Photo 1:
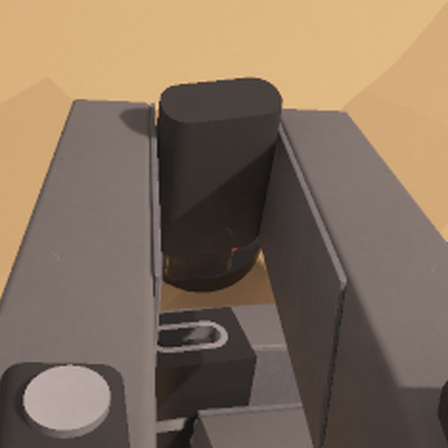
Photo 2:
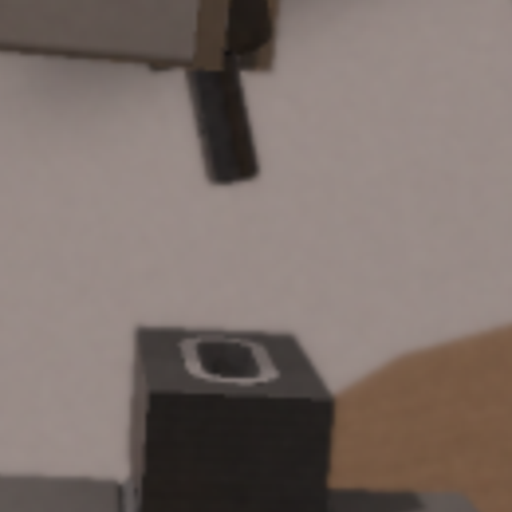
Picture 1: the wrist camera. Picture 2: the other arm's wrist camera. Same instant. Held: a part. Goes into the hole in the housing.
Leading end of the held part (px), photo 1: [198, 270]
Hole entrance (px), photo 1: [187, 336]
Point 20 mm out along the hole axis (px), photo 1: [207, 199]
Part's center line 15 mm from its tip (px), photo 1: [210, 184]
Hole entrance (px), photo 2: [227, 359]
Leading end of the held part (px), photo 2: [233, 181]
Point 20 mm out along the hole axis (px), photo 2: [252, 2]
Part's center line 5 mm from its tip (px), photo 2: [215, 92]
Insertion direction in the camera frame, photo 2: [-0.06, 0.98, 0.16]
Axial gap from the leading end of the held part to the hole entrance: 10.1 mm
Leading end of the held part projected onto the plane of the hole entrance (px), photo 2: [221, 359]
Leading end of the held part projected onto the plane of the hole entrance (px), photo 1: [188, 338]

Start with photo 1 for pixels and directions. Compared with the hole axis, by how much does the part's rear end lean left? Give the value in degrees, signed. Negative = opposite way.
0

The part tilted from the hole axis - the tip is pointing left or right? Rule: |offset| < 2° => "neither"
neither

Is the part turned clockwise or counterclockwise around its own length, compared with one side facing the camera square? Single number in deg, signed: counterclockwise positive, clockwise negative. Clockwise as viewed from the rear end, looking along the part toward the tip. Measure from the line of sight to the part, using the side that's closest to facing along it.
+23

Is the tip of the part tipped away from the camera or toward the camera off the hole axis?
Away

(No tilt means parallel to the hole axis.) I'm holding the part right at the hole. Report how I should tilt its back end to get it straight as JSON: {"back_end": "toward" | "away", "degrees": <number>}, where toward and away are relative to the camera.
{"back_end": "away", "degrees": 16}

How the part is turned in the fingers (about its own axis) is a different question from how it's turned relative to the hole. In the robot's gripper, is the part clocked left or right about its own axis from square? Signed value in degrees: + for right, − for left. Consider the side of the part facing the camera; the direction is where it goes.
+14

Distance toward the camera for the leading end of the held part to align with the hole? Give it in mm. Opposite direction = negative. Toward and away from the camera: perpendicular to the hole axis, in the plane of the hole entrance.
-0.3
